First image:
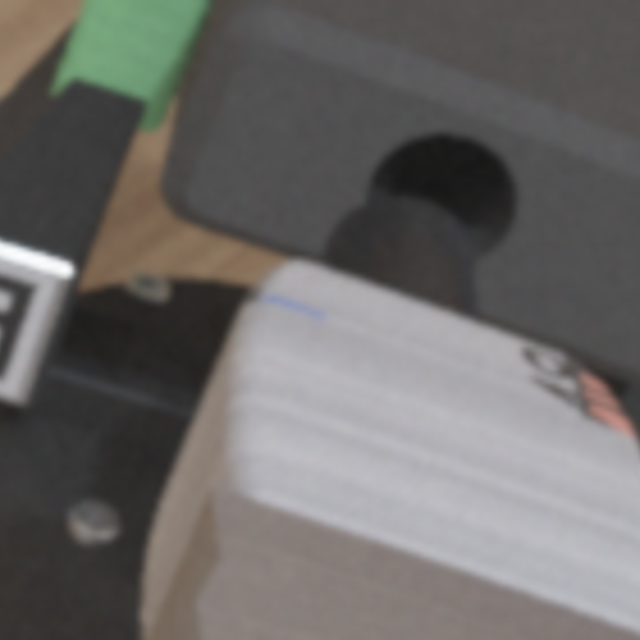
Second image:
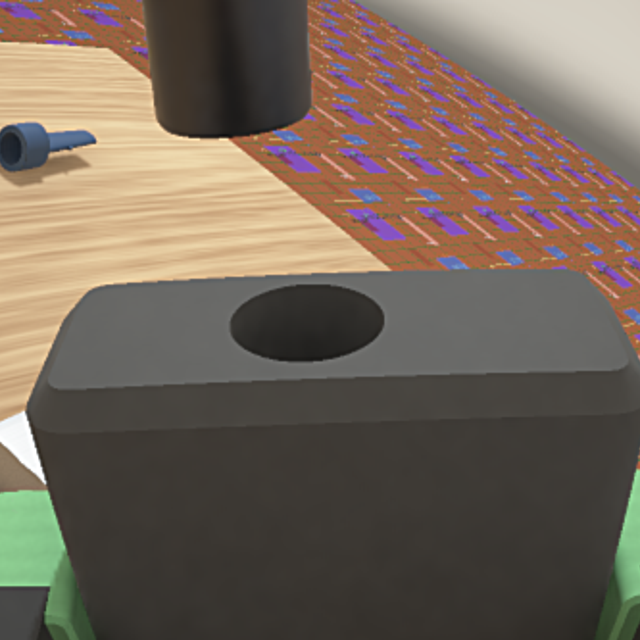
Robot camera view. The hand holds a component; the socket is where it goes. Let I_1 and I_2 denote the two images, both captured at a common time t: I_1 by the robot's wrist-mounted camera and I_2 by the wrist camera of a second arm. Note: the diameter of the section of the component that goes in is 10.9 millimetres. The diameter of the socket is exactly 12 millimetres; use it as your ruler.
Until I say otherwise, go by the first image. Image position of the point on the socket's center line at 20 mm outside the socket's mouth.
(449, 314)

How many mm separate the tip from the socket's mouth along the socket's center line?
16 mm

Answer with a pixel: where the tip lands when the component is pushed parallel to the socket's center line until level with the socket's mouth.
(395, 172)

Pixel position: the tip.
(398, 261)

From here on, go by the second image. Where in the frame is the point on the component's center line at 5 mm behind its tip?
(228, 46)

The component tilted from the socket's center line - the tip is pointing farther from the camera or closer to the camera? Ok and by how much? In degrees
0°

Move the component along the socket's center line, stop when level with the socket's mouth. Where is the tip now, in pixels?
(251, 316)

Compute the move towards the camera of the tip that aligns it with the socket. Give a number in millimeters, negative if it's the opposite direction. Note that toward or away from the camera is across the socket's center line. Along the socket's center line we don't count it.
1

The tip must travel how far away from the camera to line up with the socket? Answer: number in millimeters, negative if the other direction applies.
-1

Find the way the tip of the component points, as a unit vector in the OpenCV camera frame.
[0.03, 0.77, 0.63]

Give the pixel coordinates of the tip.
(234, 114)

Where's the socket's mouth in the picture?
(306, 320)

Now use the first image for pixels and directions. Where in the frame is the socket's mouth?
(441, 201)

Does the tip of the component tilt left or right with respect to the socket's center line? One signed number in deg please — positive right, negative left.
1

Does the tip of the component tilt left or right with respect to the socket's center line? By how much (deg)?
Right, 1°
